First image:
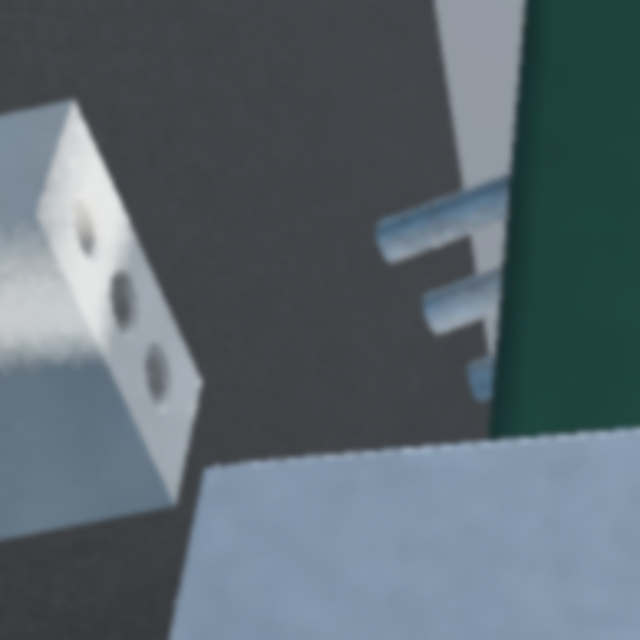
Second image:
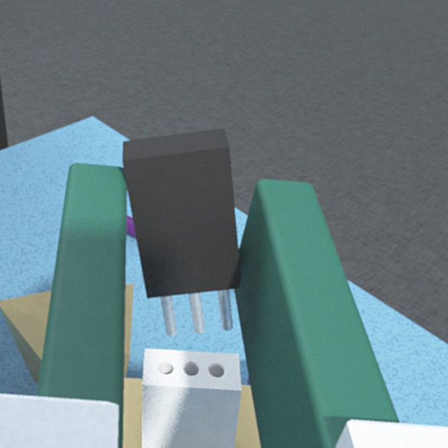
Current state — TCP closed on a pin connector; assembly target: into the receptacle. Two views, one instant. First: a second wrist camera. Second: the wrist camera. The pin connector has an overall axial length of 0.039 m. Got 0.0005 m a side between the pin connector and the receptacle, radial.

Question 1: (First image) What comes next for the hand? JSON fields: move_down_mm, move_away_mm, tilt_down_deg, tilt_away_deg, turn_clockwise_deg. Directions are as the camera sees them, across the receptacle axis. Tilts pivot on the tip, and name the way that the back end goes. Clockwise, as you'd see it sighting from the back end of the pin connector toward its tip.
{"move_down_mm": -3.5, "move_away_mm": 3.3, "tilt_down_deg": 8, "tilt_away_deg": 3, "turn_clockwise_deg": 4}
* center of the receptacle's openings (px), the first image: [124, 303]
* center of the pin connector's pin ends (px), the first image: [431, 314]
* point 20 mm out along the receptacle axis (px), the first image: [508, 224]
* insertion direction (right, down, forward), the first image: [-0.97, 0.22, 0.12]
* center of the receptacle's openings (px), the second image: [191, 368]
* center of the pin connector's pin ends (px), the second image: [199, 329]
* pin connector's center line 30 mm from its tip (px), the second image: [180, 190]
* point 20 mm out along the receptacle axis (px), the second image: [196, 295]
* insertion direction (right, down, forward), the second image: [0.01, 0.85, 0.52]
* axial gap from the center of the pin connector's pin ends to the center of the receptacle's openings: 16.2 mm
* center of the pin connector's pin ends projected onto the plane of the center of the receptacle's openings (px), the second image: [195, 388]
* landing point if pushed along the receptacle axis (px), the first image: [112, 379]
